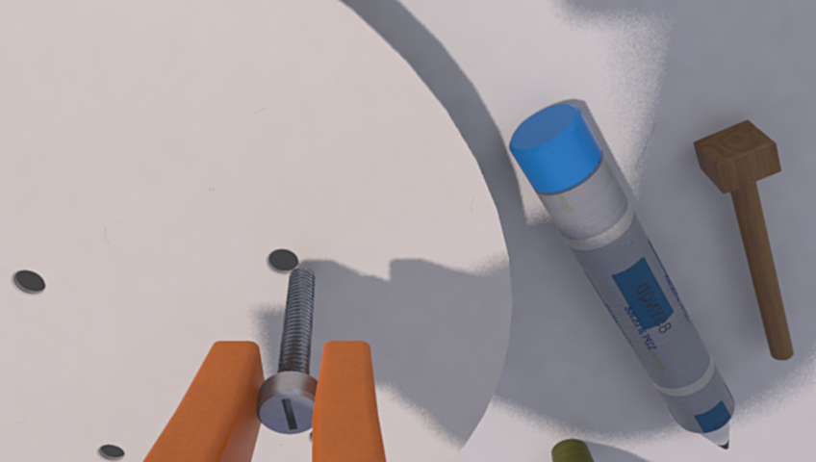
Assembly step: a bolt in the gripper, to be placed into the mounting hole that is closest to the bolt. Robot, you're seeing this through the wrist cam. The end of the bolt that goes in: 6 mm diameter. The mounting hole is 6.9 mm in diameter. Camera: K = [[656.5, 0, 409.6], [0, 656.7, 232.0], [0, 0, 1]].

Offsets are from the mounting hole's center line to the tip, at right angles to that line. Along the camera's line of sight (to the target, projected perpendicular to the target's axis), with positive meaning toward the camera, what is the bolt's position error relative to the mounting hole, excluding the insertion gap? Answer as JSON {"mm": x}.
{"mm": -1.0}

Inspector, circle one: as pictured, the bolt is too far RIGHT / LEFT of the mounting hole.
Right

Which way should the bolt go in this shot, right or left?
It should go left.

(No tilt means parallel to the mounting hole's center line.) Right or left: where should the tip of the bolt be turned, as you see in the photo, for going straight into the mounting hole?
right

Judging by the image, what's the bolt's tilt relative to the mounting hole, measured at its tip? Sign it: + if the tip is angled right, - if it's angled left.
-3°

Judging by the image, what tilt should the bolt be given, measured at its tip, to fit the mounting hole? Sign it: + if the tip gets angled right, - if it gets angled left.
3°
